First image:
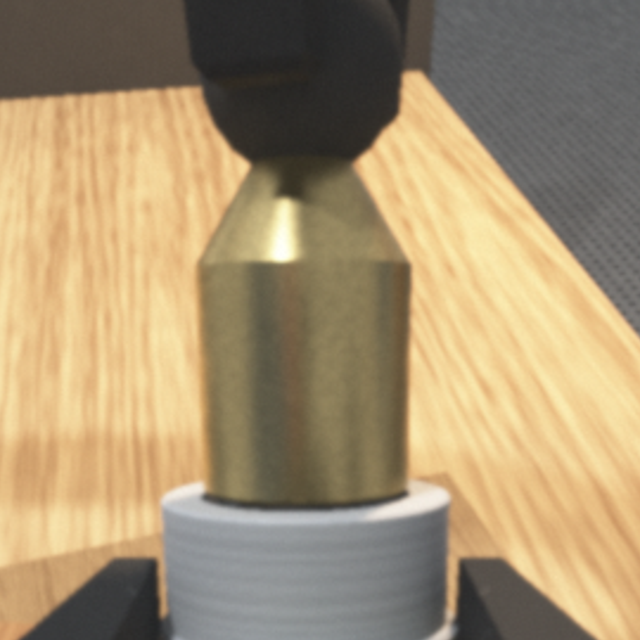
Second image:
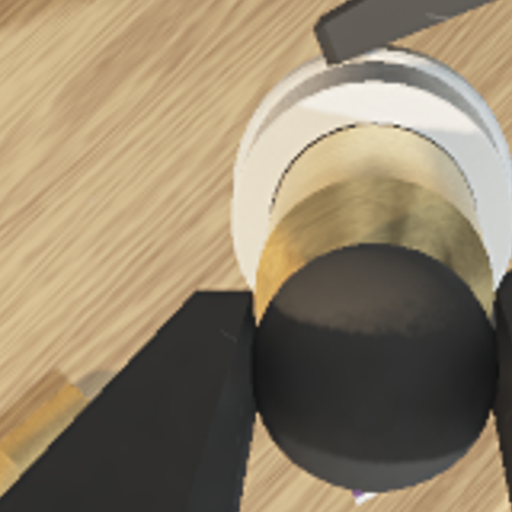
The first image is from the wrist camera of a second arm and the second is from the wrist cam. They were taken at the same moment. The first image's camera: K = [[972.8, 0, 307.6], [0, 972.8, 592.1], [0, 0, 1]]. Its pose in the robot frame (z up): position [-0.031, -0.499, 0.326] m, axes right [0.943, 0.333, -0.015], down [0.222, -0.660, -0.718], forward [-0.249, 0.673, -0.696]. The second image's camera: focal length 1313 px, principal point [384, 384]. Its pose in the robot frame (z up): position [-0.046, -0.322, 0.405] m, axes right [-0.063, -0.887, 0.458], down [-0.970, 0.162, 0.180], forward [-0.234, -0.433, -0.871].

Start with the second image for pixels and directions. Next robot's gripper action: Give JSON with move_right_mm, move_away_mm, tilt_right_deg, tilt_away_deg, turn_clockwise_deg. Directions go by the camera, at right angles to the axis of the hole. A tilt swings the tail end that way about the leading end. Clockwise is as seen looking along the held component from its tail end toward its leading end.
{"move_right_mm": -0.1, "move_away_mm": 0.2, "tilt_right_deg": 0, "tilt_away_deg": 0, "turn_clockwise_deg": 0}
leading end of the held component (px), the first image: [306, 487]
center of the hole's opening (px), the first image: [305, 493]
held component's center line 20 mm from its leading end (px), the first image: [304, 334]
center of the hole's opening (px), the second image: [373, 226]
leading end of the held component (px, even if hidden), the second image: [374, 226]
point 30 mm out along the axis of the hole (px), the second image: [373, 298]
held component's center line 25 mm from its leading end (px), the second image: [374, 285]
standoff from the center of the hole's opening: 0.8 mm
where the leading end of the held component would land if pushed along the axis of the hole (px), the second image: [374, 225]
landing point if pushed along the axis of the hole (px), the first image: [306, 493]
